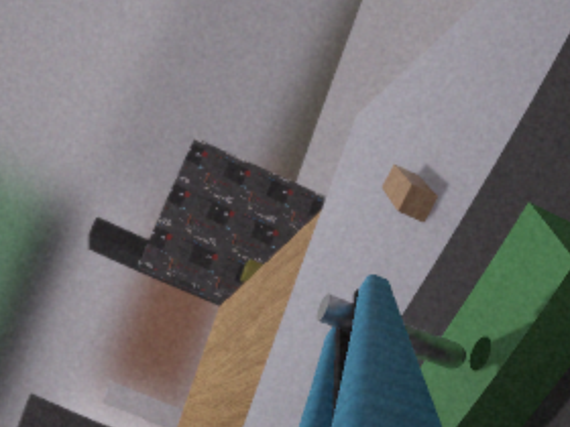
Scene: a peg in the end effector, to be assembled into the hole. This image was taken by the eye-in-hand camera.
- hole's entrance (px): (480, 353)
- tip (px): (463, 359)
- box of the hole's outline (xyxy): [469, 336, 491, 371]
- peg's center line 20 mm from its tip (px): (380, 329)
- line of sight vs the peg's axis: 62 degrees
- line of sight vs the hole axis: 61 degrees
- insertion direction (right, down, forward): [0.89, 0.41, 0.22]
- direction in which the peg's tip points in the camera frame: [0.89, 0.41, 0.22]
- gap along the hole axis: 2.2 mm
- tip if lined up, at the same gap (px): (471, 350)
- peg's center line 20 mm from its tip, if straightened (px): (380, 329)
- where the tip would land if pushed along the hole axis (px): (471, 362)
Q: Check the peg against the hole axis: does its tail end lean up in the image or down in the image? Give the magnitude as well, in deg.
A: 0 degrees
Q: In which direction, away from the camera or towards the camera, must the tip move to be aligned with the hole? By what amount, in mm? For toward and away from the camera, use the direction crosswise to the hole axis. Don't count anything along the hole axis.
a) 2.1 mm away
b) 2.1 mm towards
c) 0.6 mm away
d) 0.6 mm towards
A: b
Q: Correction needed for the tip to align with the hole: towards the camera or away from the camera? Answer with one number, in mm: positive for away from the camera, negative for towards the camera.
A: -2.1
